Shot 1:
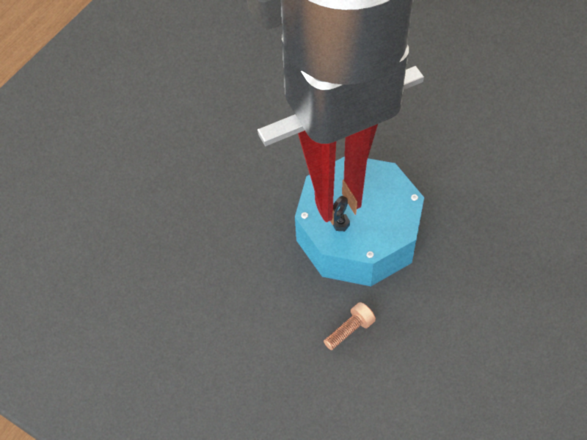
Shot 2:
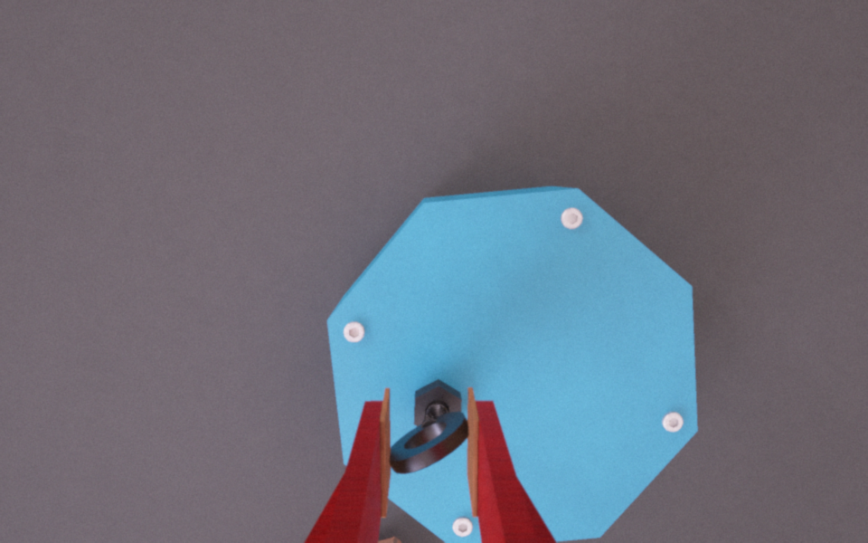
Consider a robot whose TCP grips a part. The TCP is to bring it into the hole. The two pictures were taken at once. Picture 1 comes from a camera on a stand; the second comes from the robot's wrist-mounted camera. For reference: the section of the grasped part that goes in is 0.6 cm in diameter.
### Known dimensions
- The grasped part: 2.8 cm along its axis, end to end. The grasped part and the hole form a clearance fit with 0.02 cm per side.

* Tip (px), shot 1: [341, 219]
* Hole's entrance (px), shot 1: [341, 220]
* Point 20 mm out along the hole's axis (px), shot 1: [341, 206]
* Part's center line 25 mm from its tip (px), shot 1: [337, 204]
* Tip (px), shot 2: [437, 414]
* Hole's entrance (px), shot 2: [437, 412]
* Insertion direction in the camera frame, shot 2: [-0.01, -0.14, 0.99]
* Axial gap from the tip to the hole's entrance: 1.4 mm
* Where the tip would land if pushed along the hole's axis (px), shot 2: [437, 412]
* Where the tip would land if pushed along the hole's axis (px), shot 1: [341, 220]
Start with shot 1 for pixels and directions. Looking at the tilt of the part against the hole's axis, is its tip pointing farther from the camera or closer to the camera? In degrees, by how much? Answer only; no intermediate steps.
Farther, 4.0°
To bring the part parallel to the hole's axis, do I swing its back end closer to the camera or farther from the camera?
Farther
